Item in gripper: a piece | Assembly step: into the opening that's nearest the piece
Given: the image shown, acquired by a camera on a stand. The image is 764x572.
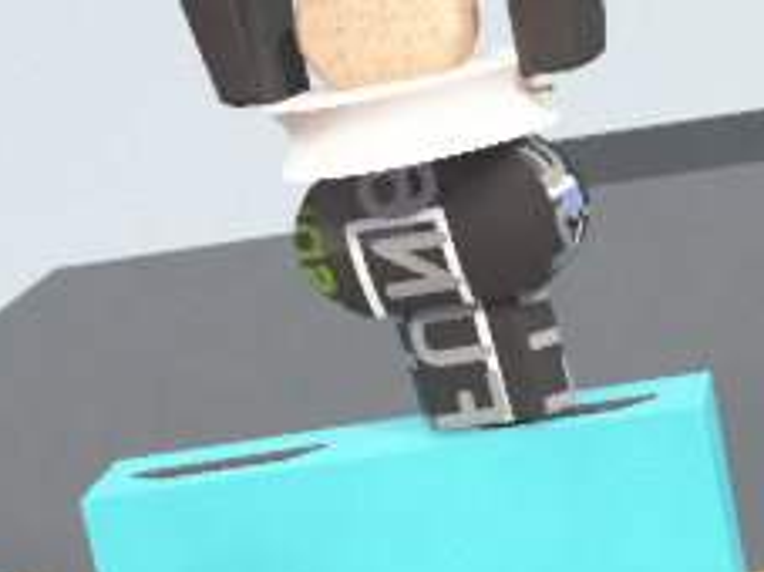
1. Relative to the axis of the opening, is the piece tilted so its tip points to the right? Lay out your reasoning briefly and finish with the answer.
Tip at (496, 419)
50 mm back along its center line: (413, 117)
If it were straight, that would be at (434, 112)
The difference has a component of 21.3 px to the left
At about 6.33 px/mm, that's 21.3 / 6.33 = 3.4 mm
Its rear end leans asin(3.4 / 50) = 4° that way, so its tip points to the right
So: yes
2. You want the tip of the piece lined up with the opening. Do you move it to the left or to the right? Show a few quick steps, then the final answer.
Tip at (496, 419), opening at (559, 413)
Gap along the axis ≈ 1.6 mm
Pushed straight in, it lands at (497, 429)
Its miss has a component of 63.7 px to the left
Scale that way ≈ 6.09 px/mm
Offset = 63.7 / 6.09 = 10.5 mm
So: right
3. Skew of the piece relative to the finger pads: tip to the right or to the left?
right
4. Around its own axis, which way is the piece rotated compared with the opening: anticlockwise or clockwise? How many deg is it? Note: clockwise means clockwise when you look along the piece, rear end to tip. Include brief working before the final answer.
Across its tip, its midline runs from (425, 430) to (567, 408)
Matched to the opening, that would run from (419, 436) to (572, 403)
So it's rolled about 17° clockwise
So: clockwise, 17 deg
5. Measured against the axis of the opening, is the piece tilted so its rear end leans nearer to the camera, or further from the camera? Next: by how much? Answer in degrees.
nearer, 1 deg
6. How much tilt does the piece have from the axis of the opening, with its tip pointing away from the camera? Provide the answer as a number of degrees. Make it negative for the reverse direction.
1
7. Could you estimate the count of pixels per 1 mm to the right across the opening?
6.1
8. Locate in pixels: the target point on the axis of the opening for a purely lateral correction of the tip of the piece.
(557, 403)
